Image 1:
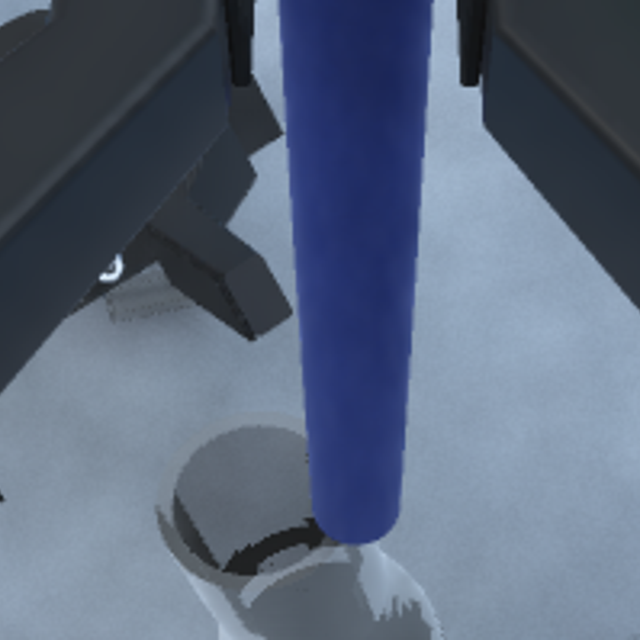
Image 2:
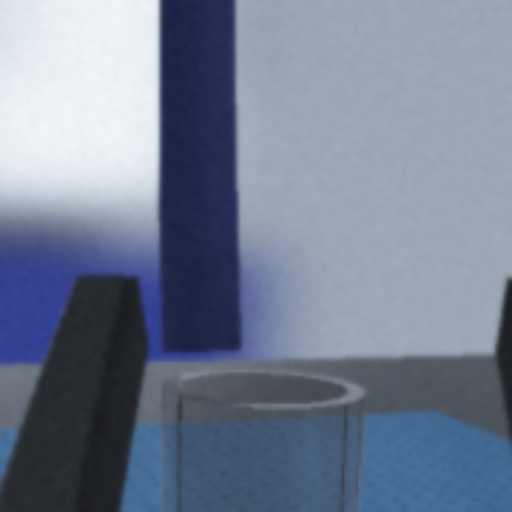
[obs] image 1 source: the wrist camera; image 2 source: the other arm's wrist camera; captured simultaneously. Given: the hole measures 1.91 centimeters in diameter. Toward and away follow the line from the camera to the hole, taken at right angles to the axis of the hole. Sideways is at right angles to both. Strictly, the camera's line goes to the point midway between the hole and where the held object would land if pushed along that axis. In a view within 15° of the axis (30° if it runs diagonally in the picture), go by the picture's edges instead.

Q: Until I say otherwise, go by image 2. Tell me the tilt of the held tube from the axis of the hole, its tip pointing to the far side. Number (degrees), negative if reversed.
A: -7
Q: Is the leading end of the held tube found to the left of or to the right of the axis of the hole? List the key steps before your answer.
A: Tip at [201, 351], hole at [263, 387]
Gap along the axis ≈ 2.4 mm
Pushed straight in, it lands at [201, 370]
Its miss has a component of 62.8 px left
Scale that way ≈ 8.55 px/mm
Offset = 62.8 / 8.55 = 7.3 mm
Answer: Left
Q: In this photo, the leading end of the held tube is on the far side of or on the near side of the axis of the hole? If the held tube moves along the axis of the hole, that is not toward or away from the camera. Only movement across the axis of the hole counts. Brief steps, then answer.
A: Image 2: tip at [201, 351], hole at [263, 387]
Image 1: tip at [356, 504], hole at [254, 499]
Let g be the gap along the axis, d the offset away from image 2's camera, and s the offset to the right in image 2
s ≈ -7.3 mm
In image 2 it looks 4.1 mm out along the axis: 0.98 g + 0.18 d + 0.01 s = 4.1
In image 1 it looks -5.4 mm out along the axis: 0.42 g - 0.87 d - 0.26 s = -5.4
Solving: g = 2.5 mm, d = 9.6 mm
Answer: Far side
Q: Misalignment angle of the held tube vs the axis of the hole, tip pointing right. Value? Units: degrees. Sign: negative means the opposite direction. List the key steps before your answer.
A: Tip at [201, 351]
30 mm back along its center line: [197, 107]
If it were straight, that would be at [211, 102]
The difference has a component of 15.4 px left
At about 8.23 px/mm, that's 15.4 / 8.23 = 1.9 mm
Its back end leans asin(1.9 / 30) = 4° that way, so its tip points right
Answer: 4
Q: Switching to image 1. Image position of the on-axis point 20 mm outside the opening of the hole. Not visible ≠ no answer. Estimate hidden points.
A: [219, 427]
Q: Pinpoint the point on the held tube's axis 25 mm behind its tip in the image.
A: [356, 423]
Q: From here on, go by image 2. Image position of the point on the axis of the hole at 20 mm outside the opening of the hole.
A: [270, 208]
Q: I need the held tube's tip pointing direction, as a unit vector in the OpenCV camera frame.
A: [0.03, 1.00, 0.01]
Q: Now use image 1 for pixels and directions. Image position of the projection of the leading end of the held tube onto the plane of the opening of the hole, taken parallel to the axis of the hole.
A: [359, 512]
